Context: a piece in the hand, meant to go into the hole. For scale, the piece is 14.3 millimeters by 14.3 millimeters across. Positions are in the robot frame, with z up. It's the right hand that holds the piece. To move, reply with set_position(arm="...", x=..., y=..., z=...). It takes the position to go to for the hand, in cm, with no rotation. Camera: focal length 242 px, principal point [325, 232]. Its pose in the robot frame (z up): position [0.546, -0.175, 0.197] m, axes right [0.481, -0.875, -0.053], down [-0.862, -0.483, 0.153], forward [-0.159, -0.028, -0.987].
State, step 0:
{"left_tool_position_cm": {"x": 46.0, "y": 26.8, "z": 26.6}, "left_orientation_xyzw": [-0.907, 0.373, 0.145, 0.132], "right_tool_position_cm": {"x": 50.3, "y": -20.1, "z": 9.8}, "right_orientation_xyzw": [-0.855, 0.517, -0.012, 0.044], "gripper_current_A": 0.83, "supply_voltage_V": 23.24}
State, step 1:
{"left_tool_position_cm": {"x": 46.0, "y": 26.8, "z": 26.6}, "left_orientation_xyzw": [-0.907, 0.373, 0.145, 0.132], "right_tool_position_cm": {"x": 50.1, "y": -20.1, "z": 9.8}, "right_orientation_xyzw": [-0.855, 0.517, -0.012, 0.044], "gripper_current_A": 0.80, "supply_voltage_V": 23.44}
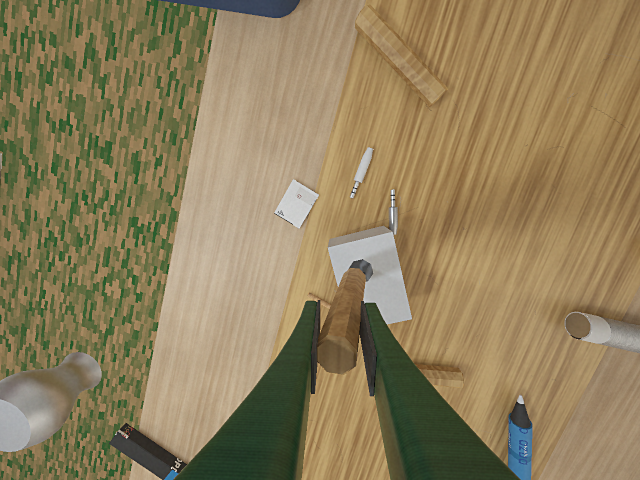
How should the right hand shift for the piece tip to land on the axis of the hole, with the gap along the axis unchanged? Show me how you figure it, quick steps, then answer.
Now at {"x": 50.1, "y": -20.1, "z": 9.8}
Move by {"x": 0.4, "y": -0.4, "z": 0.0}
x: 50.1 + 0.4 = 50.5
y: -20.1 - 0.4 = -20.5
z: 9.8 + 0.0 = 9.8
Final answer: set_position(arm="right", x=50.5, y=-20.5, z=9.8)

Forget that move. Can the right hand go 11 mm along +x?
set_position(arm="right", x=51.2, y=-20.1, z=9.8)
